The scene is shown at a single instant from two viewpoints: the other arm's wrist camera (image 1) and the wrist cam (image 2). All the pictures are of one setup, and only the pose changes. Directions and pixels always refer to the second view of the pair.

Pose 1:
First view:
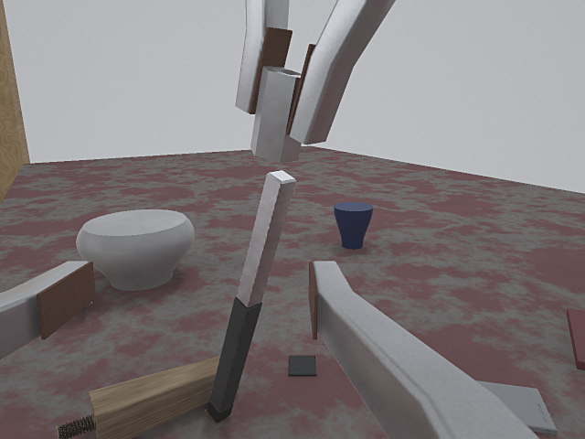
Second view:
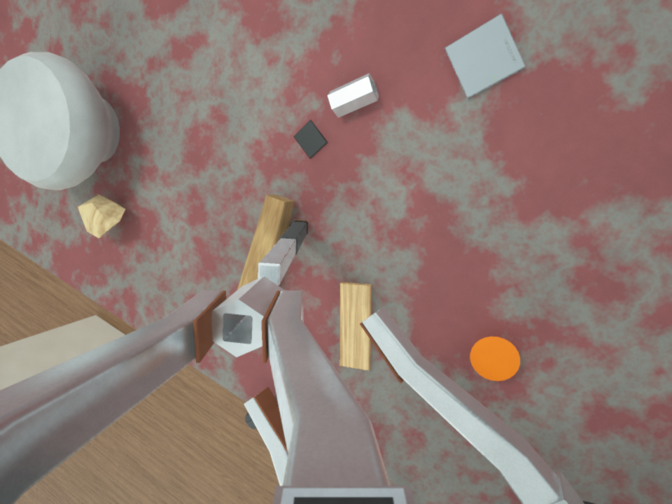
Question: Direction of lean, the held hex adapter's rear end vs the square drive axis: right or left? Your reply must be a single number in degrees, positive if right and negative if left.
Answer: -5.0
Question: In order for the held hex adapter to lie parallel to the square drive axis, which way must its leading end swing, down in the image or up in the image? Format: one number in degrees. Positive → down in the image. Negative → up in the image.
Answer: -0.4
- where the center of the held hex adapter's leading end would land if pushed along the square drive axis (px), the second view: (267, 292)
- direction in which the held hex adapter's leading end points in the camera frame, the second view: [0.09, -0.18, 0.98]
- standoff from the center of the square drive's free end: 10 mm

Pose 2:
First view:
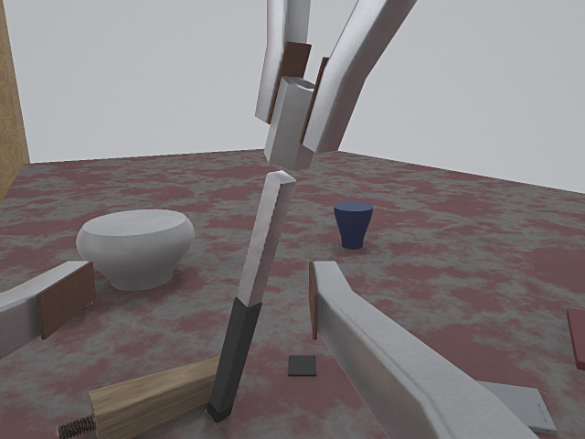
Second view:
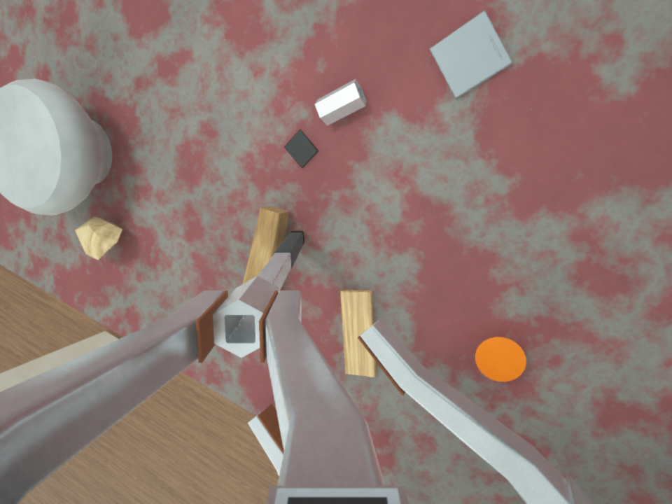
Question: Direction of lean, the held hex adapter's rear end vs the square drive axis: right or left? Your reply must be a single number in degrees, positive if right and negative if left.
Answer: 0.0
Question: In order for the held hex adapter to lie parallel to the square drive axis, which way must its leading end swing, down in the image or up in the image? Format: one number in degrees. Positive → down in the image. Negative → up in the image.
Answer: 0.0
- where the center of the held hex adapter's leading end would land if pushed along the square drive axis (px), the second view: (261, 294)
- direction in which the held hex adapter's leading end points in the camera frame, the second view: [0.00, -0.19, 0.98]
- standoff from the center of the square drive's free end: 7 mm
